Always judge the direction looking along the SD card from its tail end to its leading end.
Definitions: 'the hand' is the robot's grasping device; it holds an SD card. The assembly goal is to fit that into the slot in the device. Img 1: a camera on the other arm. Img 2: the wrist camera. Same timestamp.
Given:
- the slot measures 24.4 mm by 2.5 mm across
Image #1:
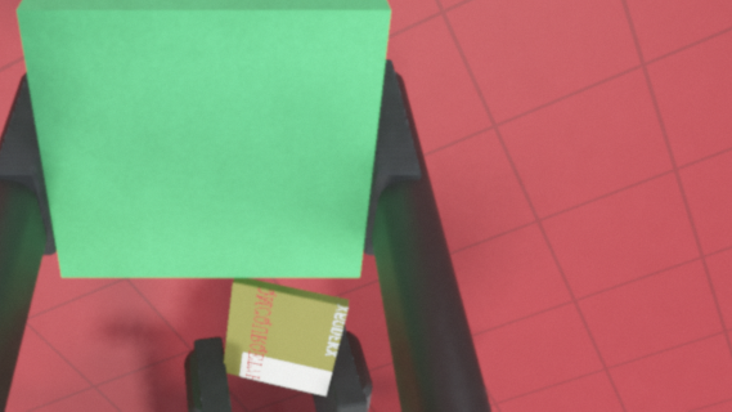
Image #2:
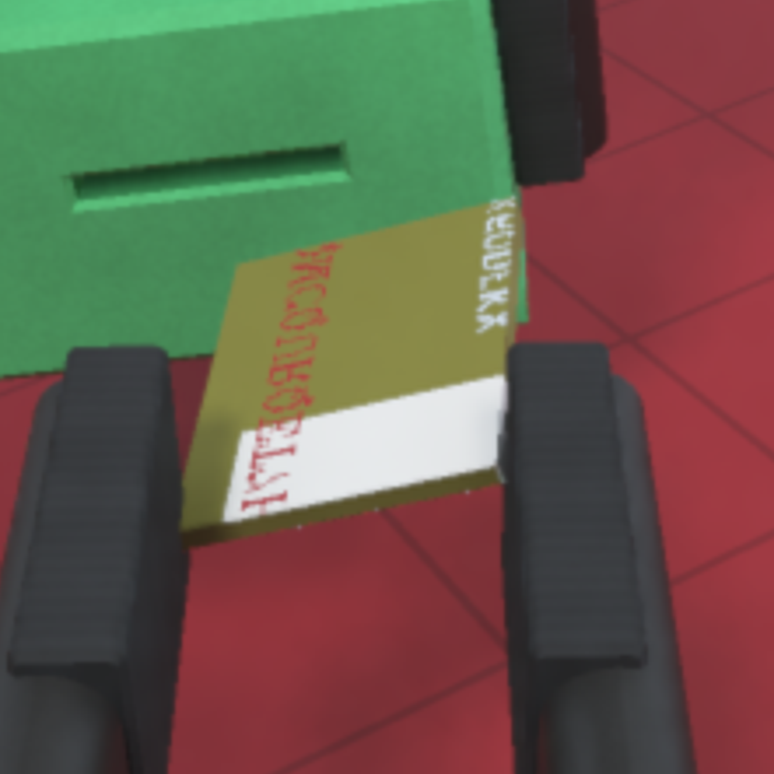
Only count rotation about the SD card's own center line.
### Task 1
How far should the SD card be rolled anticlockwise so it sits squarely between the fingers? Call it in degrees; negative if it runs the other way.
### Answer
-19.1
